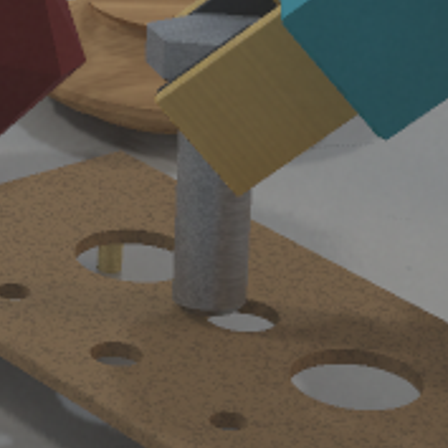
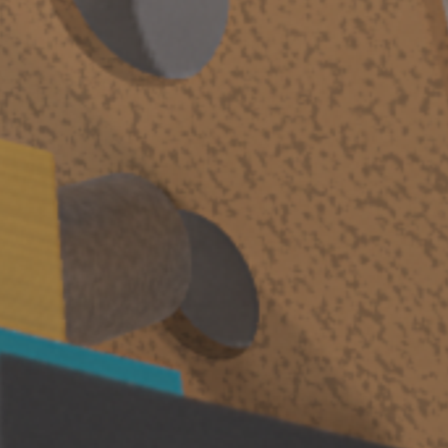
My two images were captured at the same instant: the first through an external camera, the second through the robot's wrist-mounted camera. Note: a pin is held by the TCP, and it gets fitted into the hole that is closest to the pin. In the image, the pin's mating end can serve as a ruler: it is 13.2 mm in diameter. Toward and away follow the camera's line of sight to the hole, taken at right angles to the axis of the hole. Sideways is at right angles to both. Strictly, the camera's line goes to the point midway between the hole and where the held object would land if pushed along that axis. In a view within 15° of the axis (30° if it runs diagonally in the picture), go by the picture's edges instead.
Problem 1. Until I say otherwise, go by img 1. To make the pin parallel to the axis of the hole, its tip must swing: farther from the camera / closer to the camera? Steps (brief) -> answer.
If it were straight, the pin would be seen about 64° from end-on
It's seen about 73° from end-on
Its back end leans 73 - 64 = 9° farther from the camera, so its tip points closer to the camera
=> farther

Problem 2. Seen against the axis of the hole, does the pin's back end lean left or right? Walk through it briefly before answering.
Tip at [208, 308]
50 mm back along its center line: [220, 37]
If it were straight, that would be at [234, 51]
The difference has a component of 15.5 px left
At about 5.83 px/mm, that's 15.5 / 5.83 = 2.7 mm
Its back end leans asin(2.7 / 50) = 3° that way, so its tip points right
=> left

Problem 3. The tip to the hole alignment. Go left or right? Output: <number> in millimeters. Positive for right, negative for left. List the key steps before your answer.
Tip at [208, 308], hole at [241, 314]
Gap along the axis ≈ 0.9 mm
Pushed straight in, it lands at [208, 313]
Its miss has a component of 33.3 px left
Scale that way ≈ 5.65 px/mm
Offset = 33.3 / 5.65 = 5.9 mm
=> +5.9
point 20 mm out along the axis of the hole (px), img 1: [252, 214]
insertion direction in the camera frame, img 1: [0.01, 0.89, 0.45]
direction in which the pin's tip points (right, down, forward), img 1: [0.02, 0.95, 0.30]
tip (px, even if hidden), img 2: [143, 243]
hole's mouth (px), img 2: [197, 284]
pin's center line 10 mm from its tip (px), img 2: [74, 265]
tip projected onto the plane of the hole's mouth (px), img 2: [149, 240]

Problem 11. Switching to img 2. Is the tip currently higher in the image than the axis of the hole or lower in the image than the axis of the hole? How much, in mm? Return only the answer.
higher, 5.2 mm

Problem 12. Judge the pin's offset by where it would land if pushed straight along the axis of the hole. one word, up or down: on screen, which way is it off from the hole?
up
